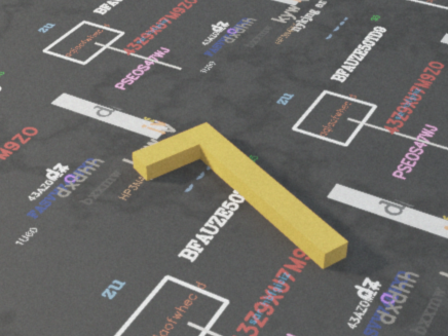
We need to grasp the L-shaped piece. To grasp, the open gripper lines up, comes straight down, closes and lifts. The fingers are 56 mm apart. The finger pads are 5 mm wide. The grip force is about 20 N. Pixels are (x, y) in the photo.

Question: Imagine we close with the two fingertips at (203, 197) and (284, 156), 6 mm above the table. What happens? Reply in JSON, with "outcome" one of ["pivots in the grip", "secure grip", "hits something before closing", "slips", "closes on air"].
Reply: {"outcome": "secure grip"}
